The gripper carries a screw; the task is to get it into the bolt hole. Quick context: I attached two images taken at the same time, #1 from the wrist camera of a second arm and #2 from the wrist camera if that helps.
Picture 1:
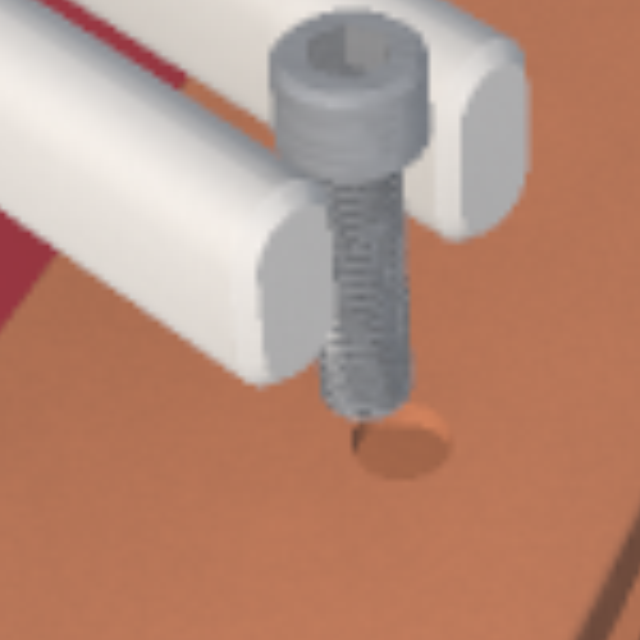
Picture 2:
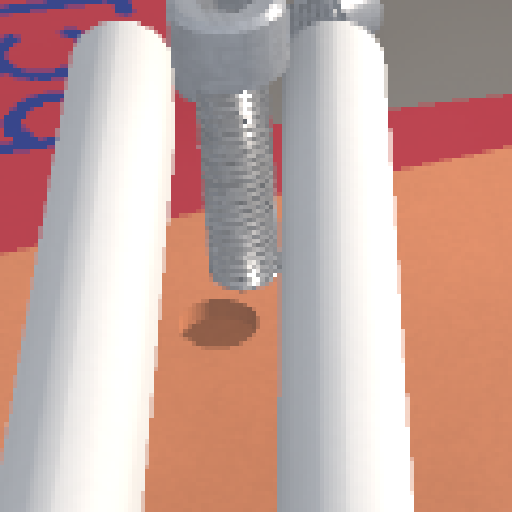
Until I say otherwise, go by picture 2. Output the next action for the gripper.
Tilt the screw's rear end 3° to the right and 3° further from the camera, pivoting on its tip. Shift the screw 2 mm to the left and 1 mm further from the camera. Then push it straight in.
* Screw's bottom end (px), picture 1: (366, 390)
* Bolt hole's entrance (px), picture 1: (402, 441)
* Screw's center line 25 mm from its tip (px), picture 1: (349, 75)
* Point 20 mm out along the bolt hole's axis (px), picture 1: (393, 218)
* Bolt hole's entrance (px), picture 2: (218, 323)
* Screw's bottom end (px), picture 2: (244, 270)
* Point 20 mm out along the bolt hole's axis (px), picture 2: (214, 121)
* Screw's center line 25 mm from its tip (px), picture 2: (227, 14)
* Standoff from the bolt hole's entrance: 6 mm
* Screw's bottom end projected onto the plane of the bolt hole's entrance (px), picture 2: (245, 328)
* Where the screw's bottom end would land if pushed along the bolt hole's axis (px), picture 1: (369, 454)
